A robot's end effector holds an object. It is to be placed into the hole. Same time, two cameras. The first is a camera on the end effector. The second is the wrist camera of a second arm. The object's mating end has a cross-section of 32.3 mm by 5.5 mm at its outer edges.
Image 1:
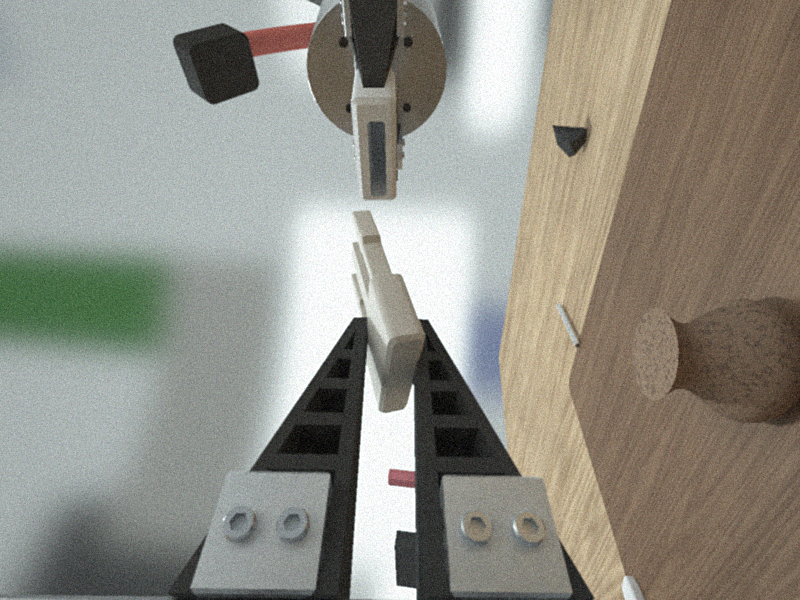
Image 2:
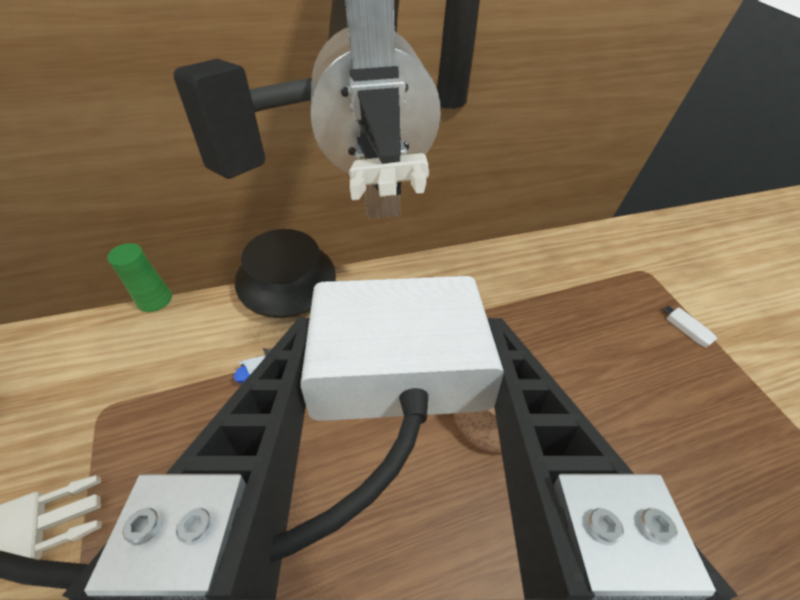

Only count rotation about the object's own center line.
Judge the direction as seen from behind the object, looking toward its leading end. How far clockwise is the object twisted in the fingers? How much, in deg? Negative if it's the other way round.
4.2

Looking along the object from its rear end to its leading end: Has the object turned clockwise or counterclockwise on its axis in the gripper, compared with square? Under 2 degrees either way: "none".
clockwise

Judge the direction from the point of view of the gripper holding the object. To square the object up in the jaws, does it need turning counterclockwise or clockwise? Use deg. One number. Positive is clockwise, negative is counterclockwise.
-4.2

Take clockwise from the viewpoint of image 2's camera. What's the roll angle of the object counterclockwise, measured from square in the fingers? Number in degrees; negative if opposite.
4.2
